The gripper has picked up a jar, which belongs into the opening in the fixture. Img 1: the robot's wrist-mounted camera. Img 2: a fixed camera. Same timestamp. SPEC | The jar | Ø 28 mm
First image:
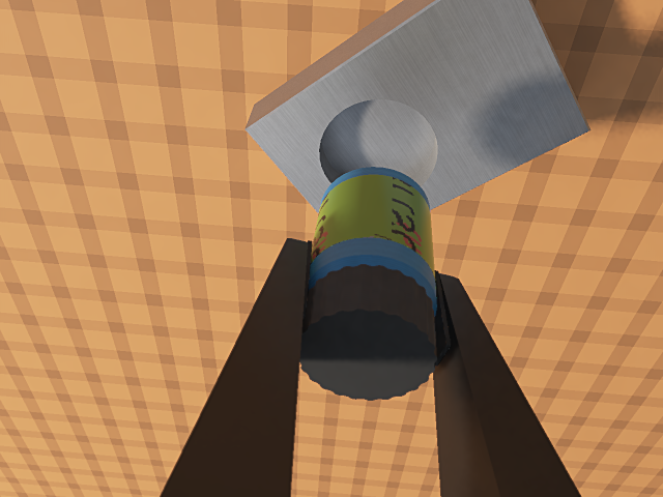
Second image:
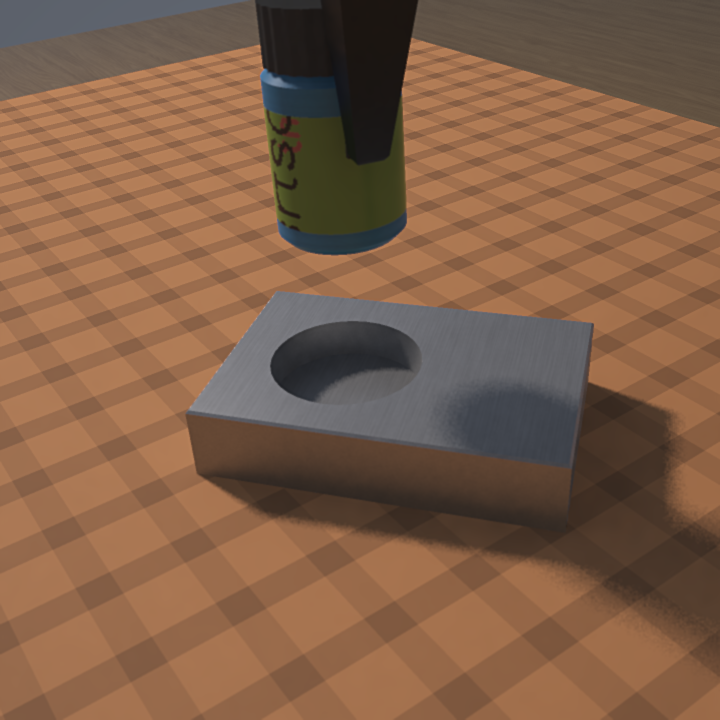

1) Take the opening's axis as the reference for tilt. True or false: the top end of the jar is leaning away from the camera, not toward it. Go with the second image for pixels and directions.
True

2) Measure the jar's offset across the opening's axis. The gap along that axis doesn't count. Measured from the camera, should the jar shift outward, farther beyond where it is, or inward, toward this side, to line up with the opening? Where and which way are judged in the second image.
Inward

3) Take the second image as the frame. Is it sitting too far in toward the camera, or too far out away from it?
Too far out away from it

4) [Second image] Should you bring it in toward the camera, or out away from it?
In toward the camera

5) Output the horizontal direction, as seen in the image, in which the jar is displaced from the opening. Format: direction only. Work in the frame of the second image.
right

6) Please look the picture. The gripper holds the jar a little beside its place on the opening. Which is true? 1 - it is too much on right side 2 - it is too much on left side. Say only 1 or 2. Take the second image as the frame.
1
